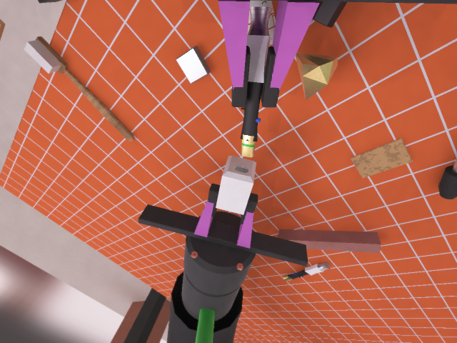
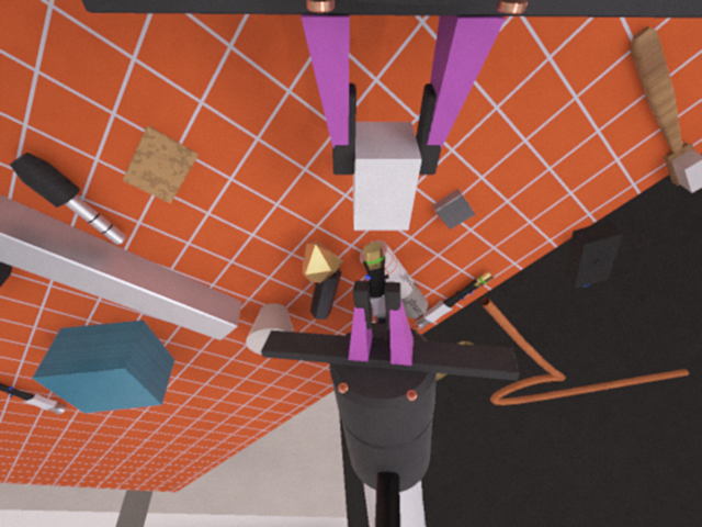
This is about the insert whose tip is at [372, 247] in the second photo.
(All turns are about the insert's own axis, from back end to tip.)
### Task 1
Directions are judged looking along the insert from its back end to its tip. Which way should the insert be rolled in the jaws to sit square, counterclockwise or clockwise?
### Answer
Counterclockwise
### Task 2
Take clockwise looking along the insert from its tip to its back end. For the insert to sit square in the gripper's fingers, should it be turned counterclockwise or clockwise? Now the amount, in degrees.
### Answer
23 degrees clockwise
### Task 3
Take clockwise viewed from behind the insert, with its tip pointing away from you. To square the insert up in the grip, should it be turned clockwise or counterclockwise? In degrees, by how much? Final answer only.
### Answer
23 degrees counterclockwise
